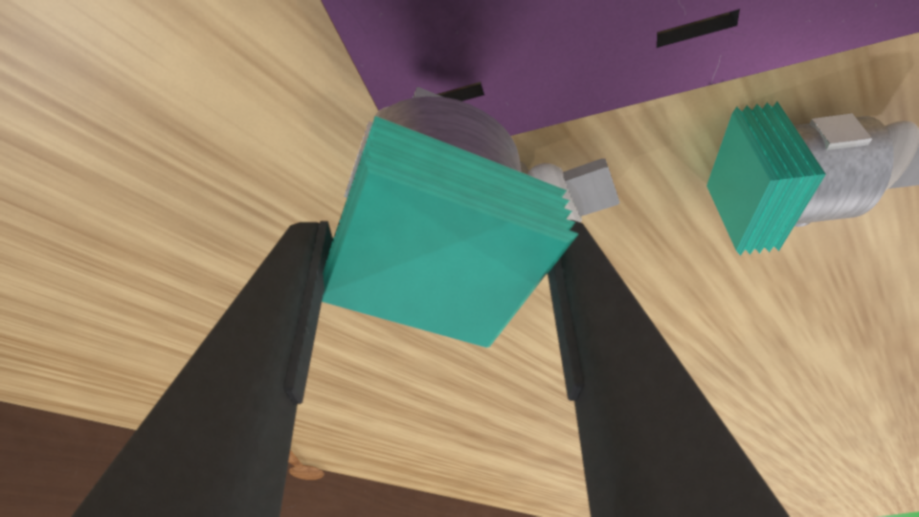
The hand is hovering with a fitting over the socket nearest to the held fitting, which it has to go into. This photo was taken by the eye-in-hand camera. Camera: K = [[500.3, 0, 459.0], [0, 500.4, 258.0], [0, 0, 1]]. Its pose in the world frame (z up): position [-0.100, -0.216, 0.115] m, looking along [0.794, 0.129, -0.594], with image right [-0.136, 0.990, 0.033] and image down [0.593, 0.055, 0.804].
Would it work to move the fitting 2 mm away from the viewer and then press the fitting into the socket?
No. Swing the fitting's tail end 2 degrees to the right and 11 degrees away from the viewer, pivoting on its tip. Twist it 40 degrees anticlockwise, as seen from its tail end. Then make that move, and guide it straight in.
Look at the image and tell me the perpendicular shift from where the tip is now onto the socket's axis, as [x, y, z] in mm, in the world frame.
[1.6, 0.6, 0.0]
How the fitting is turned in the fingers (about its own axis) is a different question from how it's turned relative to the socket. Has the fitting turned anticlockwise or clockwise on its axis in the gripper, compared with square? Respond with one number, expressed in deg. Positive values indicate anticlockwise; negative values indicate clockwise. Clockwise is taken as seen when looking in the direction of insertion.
-23
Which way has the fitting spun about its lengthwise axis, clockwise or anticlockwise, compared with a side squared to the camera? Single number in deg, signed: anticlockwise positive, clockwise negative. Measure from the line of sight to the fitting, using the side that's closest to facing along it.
-19
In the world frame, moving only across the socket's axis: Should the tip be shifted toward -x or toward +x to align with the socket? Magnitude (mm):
+x, 2 mm
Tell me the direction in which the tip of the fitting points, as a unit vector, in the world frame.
[0.18, 0.07, -0.98]
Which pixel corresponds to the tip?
[447, 106]
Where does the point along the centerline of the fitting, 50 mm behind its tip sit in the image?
[438, 251]
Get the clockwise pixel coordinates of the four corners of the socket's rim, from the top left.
[413, 100], [480, 81], [485, 95], [418, 113]
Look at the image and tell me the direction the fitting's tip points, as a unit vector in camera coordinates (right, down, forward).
[0.01, -0.68, 0.73]
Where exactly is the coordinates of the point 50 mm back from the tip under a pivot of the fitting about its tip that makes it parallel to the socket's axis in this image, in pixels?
[453, 287]
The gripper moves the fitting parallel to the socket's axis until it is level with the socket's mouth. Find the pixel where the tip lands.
[447, 91]
